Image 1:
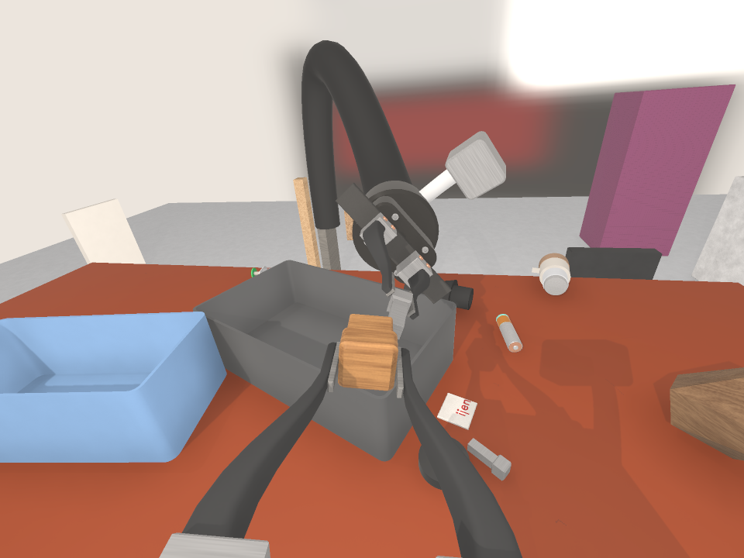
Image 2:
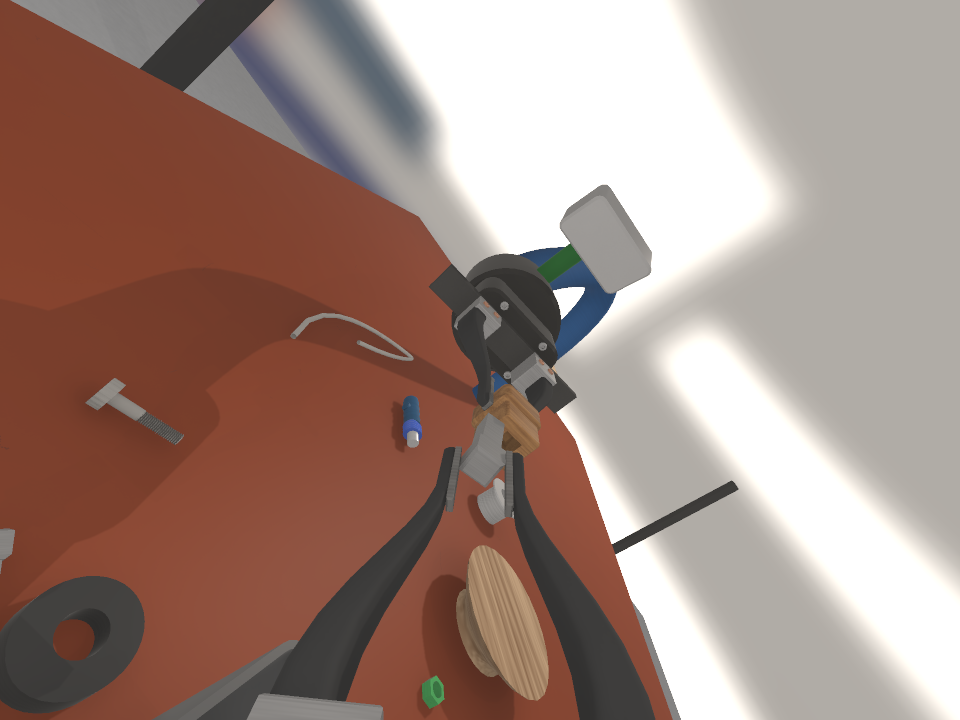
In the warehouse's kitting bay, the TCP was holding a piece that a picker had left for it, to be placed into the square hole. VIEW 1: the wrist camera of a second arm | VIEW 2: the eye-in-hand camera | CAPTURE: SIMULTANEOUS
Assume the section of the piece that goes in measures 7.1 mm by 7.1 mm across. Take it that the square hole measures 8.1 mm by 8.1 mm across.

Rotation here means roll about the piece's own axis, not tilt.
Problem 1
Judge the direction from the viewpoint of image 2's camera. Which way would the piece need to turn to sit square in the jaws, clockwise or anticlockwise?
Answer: anticlockwise
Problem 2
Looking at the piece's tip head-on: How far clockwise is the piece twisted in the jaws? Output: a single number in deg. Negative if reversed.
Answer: -32
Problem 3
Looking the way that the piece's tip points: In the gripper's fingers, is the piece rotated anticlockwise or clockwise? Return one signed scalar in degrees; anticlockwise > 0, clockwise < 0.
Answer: -32
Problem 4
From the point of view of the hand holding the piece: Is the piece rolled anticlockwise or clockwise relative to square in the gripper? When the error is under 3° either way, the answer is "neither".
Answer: clockwise
